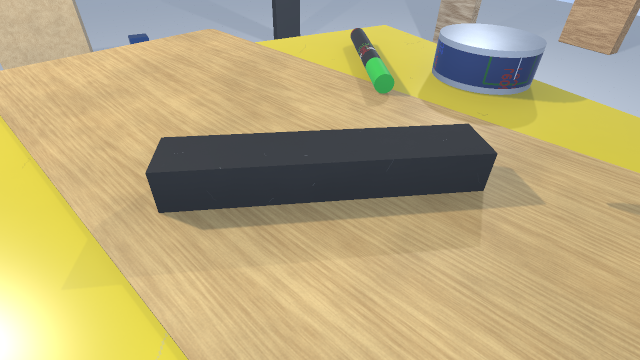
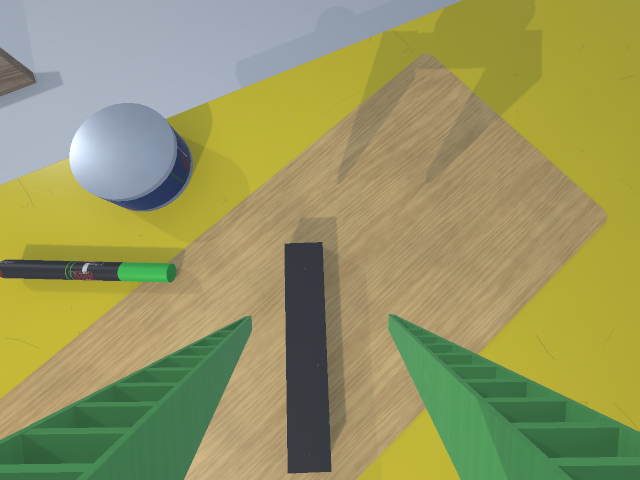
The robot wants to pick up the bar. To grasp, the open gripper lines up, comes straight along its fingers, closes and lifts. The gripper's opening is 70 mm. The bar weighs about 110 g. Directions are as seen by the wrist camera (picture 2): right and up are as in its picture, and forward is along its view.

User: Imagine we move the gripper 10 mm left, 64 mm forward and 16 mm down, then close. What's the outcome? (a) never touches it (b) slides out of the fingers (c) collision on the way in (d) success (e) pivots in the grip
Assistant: a

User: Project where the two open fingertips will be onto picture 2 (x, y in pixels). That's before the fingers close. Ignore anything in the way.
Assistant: (258, 320) and (353, 319)

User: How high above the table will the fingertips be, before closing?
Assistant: 33 mm
